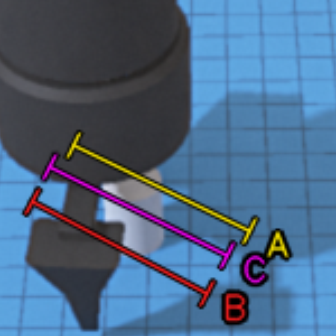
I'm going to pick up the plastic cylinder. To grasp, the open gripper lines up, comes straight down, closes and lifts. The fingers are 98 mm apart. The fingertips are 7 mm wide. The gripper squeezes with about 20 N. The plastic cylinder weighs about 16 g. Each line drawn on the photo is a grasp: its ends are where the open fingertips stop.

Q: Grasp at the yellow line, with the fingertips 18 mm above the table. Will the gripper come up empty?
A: Yes.
